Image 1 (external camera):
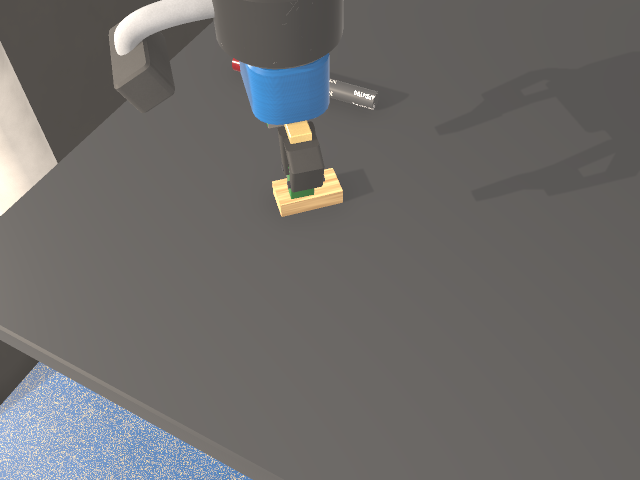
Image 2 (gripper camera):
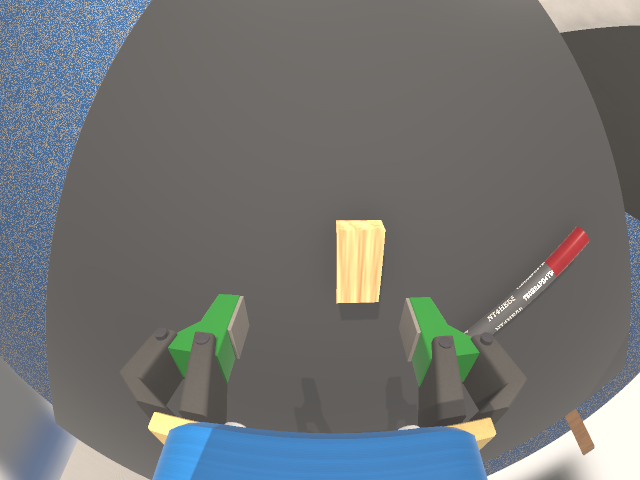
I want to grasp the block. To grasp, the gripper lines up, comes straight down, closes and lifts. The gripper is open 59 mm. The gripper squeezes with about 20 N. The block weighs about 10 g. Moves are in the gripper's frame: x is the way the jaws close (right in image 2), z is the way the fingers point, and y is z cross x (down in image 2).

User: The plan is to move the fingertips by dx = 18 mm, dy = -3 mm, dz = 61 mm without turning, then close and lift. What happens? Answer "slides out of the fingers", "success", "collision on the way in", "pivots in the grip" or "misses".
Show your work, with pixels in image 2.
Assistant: Open fingertips: [305, 234] and [409, 235]
Their height above the table: 8 mm
Way in: clear.
The fingers overlap it by 5 mm from their tips.
Width at the pads: 25 mm
Once gripped, the pads press on it head-on.
Weight: about 10 g
Center of mass: [358, 263], 20 mm horizontally from the middle of where it's gripped
The pads can hold that.
Answer: success
